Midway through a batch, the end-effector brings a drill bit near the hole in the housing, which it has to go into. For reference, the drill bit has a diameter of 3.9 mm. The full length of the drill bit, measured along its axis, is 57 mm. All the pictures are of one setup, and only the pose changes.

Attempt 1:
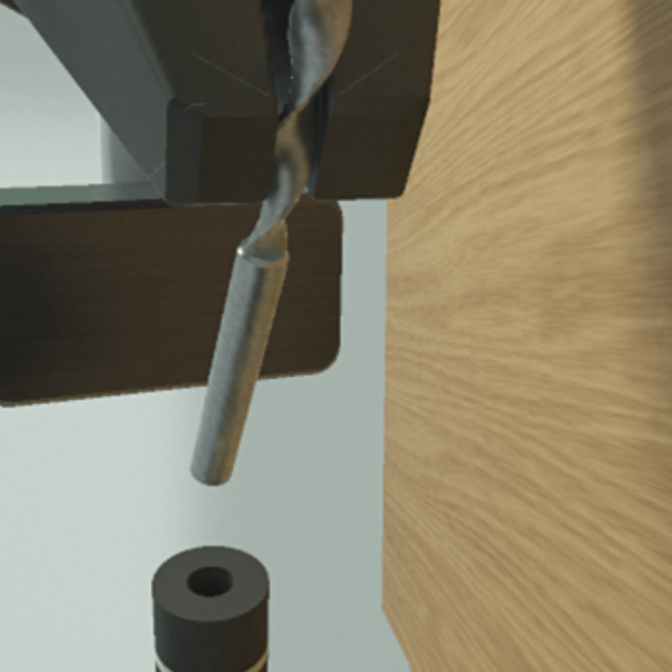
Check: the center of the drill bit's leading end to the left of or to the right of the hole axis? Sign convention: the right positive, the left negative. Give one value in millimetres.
0.1
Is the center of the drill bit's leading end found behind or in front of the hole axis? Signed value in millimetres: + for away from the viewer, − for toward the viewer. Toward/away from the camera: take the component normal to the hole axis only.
1.2
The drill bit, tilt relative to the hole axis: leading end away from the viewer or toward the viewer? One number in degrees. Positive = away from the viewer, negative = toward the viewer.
15
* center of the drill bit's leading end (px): [210, 473]
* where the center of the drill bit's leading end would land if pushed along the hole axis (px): [211, 573]
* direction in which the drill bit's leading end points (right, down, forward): [-0.23, 0.74, 0.63]

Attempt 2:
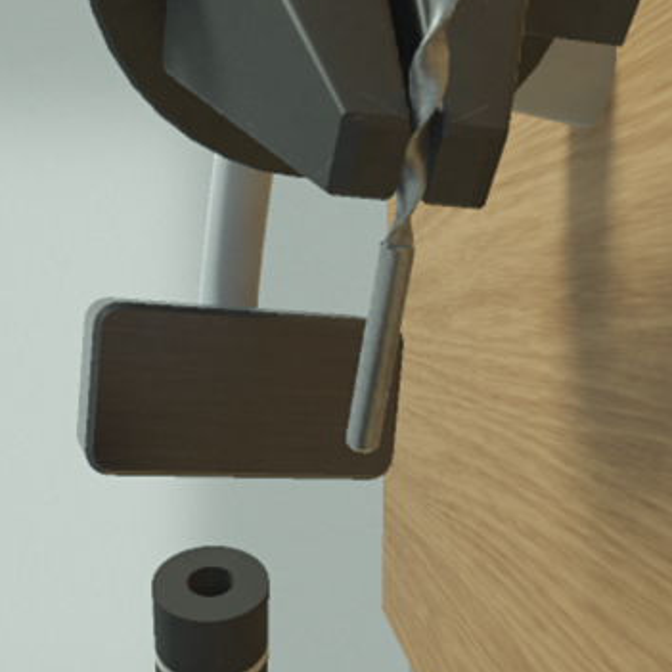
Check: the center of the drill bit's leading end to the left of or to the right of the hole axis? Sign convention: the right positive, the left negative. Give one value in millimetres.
15.6
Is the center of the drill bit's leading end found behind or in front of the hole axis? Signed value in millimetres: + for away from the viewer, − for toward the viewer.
25.3
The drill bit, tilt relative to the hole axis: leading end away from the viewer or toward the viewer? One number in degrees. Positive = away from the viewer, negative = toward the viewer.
-1
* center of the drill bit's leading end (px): [361, 445]
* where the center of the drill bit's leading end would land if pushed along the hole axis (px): [361, 447]
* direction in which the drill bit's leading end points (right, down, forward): [-0.14, 0.90, 0.41]

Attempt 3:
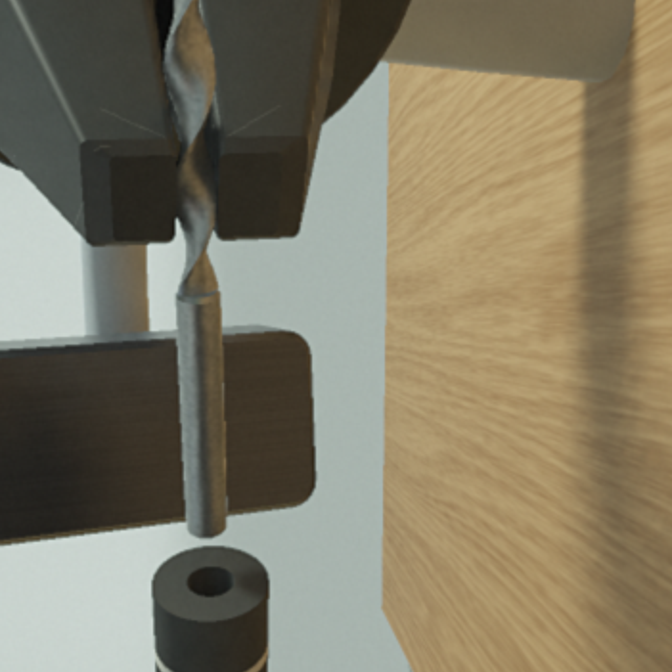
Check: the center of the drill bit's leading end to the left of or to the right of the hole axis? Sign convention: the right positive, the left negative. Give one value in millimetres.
-0.3
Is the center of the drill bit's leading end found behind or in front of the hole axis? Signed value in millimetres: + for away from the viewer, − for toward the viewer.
3.5
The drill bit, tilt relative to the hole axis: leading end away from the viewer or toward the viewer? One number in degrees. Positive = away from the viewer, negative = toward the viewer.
2
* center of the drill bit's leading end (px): [206, 529]
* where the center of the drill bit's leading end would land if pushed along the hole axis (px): [207, 558]
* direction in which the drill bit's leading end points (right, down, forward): [-0.02, 0.88, 0.47]

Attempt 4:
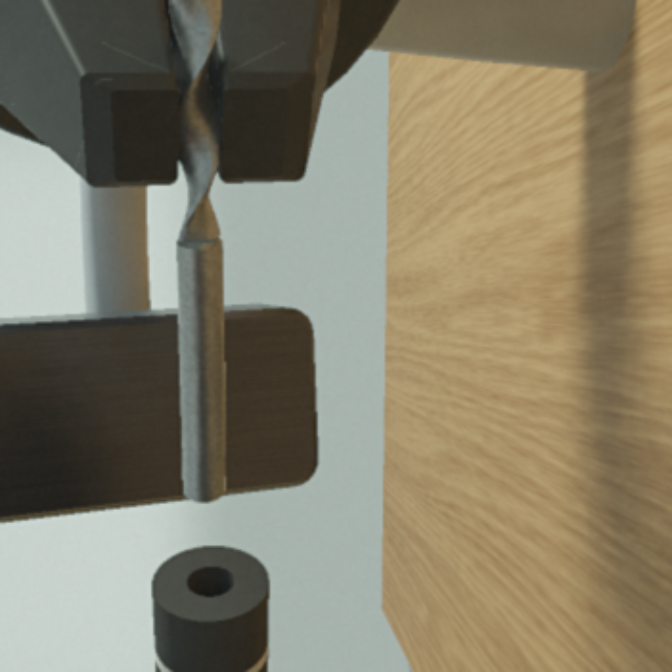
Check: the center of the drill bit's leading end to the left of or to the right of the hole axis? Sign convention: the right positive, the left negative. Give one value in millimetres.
-0.4
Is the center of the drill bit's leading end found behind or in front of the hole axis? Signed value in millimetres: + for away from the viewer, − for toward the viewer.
2.5
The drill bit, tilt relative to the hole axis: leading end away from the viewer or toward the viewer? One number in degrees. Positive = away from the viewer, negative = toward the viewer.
0
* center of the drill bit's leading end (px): [204, 494]
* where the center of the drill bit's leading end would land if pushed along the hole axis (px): [206, 565]
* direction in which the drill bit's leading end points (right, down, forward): [-0.04, 0.90, 0.44]

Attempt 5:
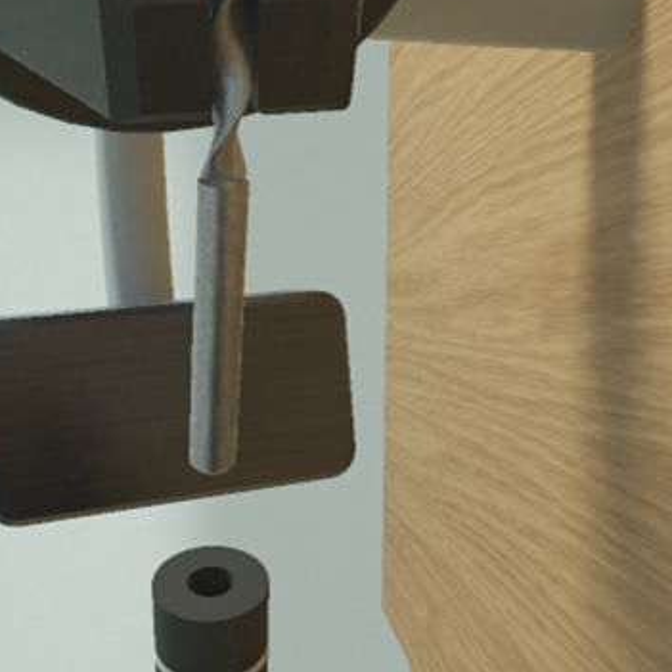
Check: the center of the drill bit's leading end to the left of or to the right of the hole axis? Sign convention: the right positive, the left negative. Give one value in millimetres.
0.3
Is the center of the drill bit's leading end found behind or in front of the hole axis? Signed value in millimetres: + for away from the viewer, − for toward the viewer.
-3.2
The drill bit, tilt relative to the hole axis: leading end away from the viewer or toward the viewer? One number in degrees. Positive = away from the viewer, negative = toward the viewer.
1
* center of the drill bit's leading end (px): [212, 463]
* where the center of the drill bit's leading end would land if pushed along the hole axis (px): [214, 603]
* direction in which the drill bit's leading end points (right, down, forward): [-0.08, 0.89, 0.45]

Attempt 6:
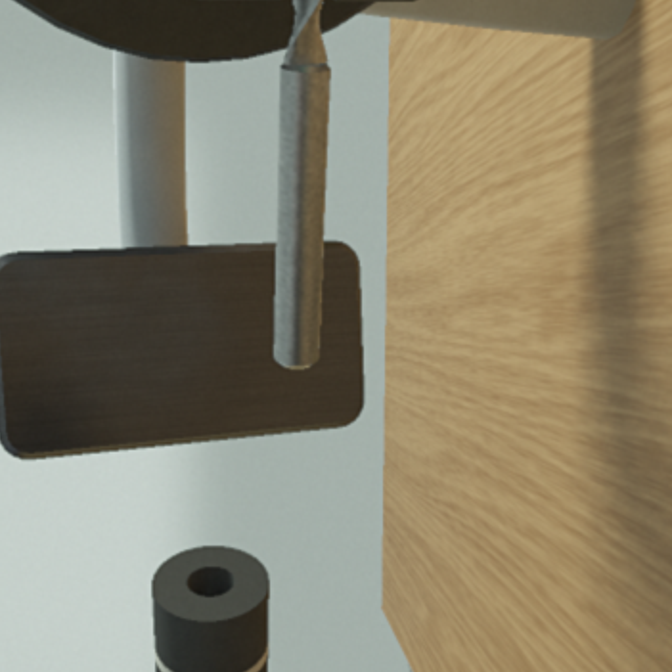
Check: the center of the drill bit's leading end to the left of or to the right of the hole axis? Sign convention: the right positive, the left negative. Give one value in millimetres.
7.7
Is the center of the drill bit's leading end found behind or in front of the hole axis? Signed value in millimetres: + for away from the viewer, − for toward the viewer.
1.6
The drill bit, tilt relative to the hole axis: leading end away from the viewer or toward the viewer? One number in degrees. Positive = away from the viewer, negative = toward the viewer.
1
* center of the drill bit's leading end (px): [296, 360]
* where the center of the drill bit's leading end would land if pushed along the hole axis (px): [290, 569]
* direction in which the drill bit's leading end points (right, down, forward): [-0.04, 0.89, 0.46]
